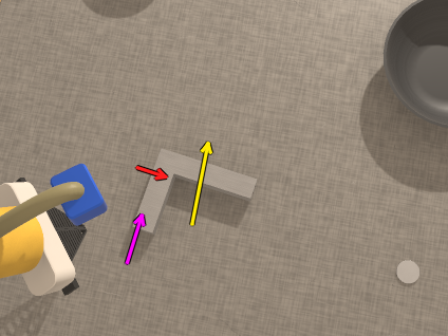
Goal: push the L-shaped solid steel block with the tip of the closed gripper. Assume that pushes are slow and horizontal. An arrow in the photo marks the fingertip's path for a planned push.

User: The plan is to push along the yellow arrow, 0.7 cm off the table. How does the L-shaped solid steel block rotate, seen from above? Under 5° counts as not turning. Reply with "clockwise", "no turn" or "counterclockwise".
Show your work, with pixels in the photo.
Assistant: The push goes from (192, 224) to (208, 143).
In the photo, it goes mostly up.
The center of mass is at (186, 185).
The push's line passes right of the center of mass.
Pushing up, right of the center of mass, turns it counterclockwise.
Answer: counterclockwise
